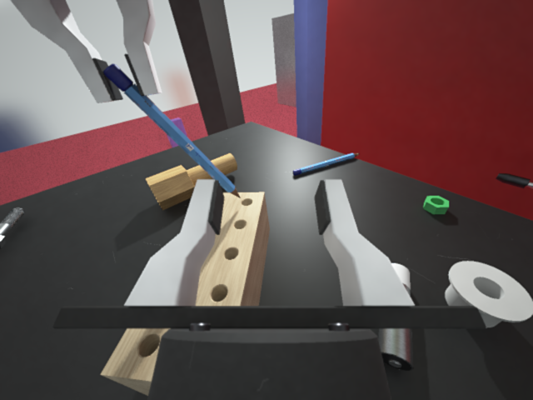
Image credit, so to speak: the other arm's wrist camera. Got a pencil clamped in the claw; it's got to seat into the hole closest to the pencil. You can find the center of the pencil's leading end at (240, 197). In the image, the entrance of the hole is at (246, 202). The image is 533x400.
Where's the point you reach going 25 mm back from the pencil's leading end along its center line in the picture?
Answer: (222, 180)
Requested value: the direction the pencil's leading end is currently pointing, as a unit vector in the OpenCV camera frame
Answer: [0.50, 0.58, 0.64]
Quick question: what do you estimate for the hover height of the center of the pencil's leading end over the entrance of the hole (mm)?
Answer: 6
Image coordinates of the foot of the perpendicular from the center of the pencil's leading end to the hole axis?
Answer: (245, 197)
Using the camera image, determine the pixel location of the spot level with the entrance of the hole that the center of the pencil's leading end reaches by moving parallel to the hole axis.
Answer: (241, 202)
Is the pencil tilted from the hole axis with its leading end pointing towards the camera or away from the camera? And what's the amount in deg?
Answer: 4 deg away
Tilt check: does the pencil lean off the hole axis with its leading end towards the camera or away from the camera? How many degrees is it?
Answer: 4 deg away
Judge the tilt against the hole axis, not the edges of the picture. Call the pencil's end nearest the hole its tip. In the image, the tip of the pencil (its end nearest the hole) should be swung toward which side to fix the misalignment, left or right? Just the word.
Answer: left
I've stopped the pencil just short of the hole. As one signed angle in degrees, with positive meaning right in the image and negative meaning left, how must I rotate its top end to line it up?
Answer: 25°
